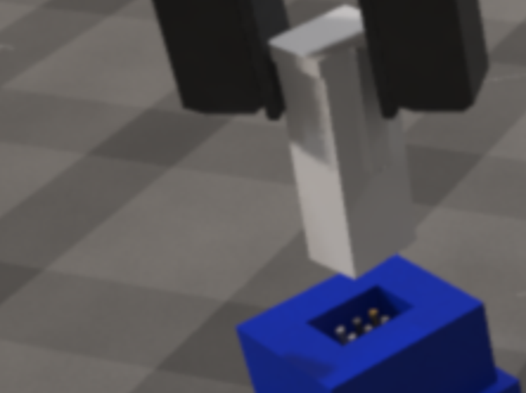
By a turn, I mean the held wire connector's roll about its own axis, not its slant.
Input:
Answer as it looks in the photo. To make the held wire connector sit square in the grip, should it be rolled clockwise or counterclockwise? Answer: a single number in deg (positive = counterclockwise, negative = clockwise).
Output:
+31

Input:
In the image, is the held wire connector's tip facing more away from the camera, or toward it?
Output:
away

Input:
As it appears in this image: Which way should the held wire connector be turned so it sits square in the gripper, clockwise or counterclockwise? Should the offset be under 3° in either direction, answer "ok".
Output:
counterclockwise

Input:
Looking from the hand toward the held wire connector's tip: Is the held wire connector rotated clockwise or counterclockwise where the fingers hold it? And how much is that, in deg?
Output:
clockwise, 31°
